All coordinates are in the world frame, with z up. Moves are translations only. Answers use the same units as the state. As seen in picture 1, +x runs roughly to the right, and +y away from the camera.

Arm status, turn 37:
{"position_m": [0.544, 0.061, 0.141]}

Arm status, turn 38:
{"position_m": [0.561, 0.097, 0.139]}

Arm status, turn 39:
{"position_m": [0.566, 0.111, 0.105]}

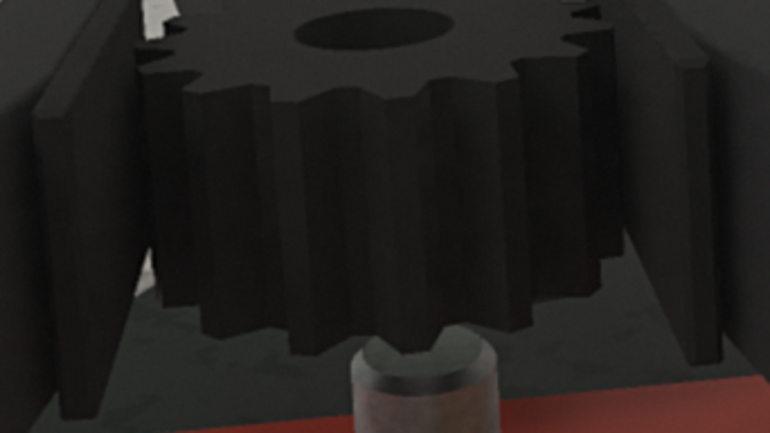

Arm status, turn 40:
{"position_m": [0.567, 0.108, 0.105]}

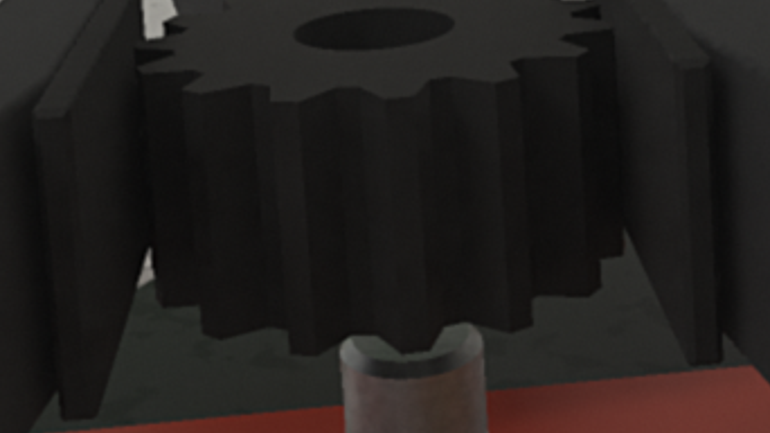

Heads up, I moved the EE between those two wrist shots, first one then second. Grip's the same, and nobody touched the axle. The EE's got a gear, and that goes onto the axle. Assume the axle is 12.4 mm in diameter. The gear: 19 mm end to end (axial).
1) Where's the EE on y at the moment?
0.108 m
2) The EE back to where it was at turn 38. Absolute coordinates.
[0.561, 0.097, 0.139]
